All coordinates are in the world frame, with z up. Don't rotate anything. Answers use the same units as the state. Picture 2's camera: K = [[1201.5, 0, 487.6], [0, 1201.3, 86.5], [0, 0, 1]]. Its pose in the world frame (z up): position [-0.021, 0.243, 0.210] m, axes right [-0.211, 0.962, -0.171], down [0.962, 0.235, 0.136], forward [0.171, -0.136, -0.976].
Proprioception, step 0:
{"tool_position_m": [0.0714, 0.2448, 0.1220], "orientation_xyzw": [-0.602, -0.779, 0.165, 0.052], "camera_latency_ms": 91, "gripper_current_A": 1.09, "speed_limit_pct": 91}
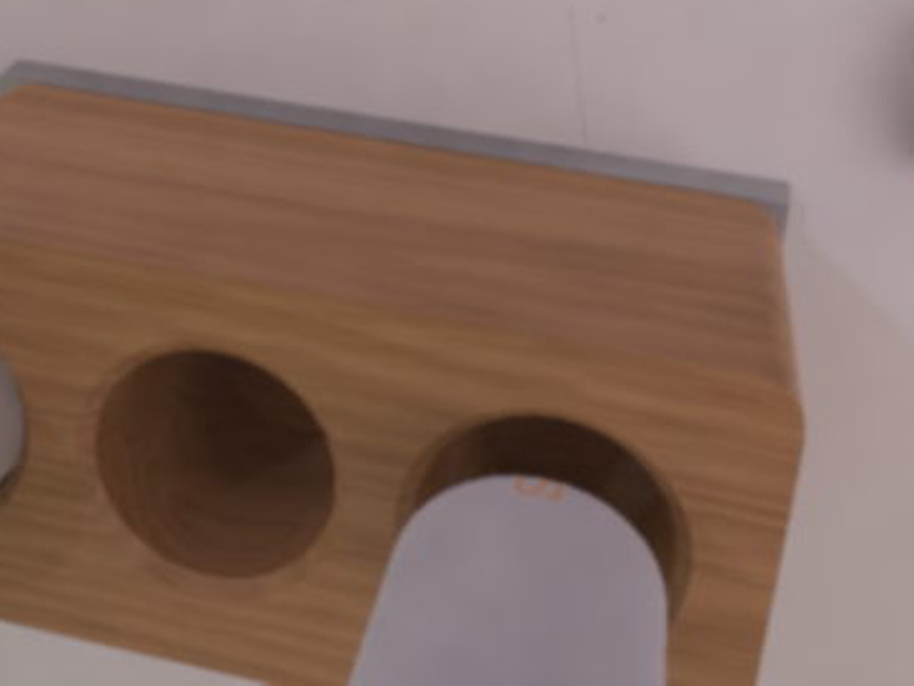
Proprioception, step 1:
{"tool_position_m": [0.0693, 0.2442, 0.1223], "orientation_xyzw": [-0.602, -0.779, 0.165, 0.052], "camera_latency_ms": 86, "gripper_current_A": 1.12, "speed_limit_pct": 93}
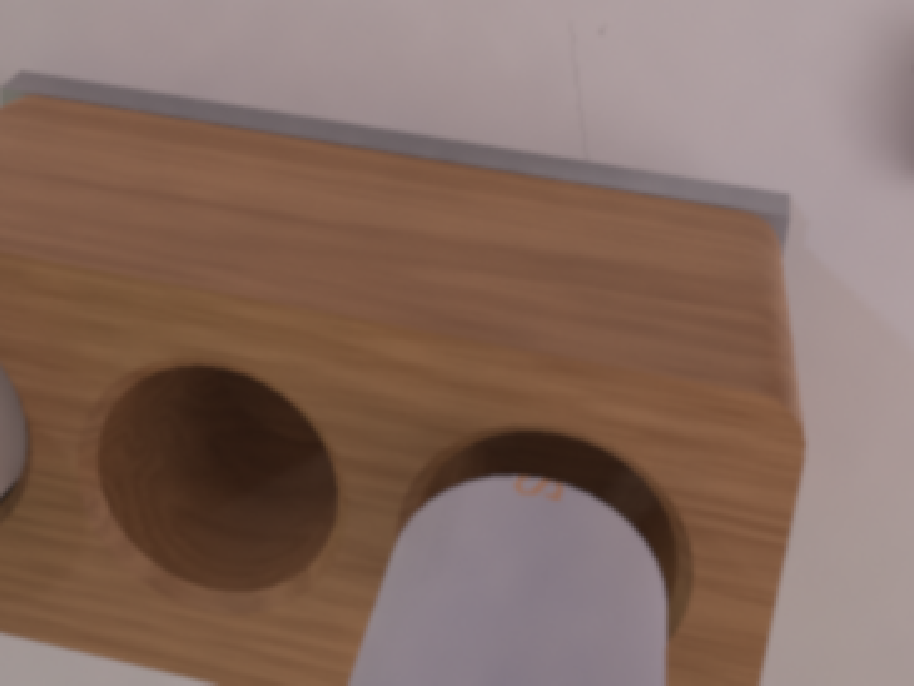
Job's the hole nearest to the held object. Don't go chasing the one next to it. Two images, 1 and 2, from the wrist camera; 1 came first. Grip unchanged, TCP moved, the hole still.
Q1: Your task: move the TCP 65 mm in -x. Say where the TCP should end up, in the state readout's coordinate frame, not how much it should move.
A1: [0.0043, 0.2442, 0.1223]

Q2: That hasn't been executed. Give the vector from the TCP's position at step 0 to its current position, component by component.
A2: [-0.0021, -0.0006, 0.0003]
